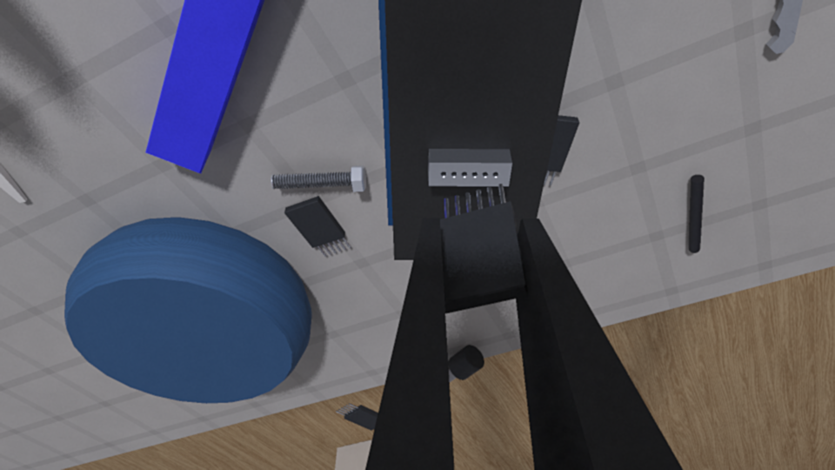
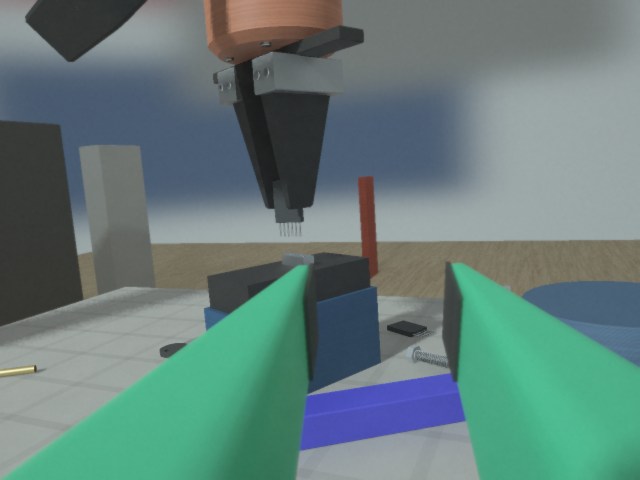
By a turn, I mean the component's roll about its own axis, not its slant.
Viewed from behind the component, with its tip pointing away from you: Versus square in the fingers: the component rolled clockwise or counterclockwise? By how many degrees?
20° counterclockwise

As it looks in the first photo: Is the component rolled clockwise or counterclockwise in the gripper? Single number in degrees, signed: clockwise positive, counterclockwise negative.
-20

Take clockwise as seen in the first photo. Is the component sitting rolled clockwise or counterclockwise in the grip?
counterclockwise

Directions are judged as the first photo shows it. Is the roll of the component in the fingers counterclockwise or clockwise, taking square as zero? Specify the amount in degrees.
20° counterclockwise
